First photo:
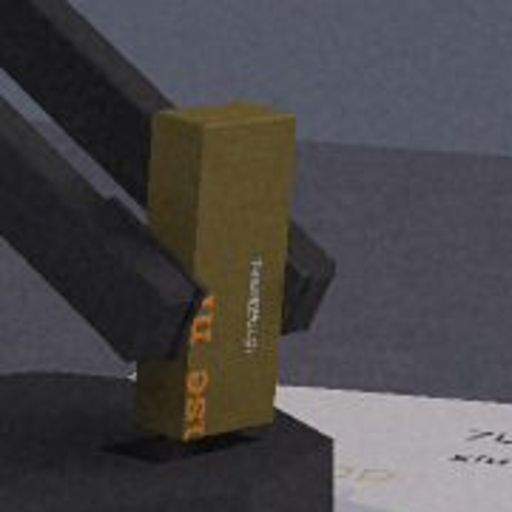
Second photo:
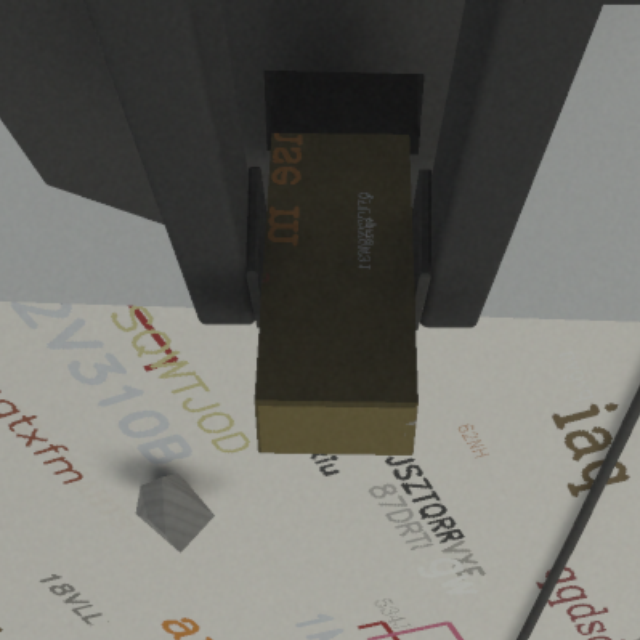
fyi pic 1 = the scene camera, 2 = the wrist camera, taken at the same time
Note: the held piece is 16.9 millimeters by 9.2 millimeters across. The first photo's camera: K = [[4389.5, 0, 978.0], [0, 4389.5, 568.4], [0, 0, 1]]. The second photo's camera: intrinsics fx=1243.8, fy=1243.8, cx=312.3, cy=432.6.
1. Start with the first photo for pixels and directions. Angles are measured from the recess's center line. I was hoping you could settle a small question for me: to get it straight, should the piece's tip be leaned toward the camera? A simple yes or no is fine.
Yes

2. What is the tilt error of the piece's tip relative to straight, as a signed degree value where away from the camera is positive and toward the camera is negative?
+2°

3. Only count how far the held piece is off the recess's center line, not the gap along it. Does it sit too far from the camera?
No.

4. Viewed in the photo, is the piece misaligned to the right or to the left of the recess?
Right

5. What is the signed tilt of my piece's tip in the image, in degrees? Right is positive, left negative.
-4°

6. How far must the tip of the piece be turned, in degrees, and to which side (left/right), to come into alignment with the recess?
4 degrees, right

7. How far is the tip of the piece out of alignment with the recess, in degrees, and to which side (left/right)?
4 degrees, left
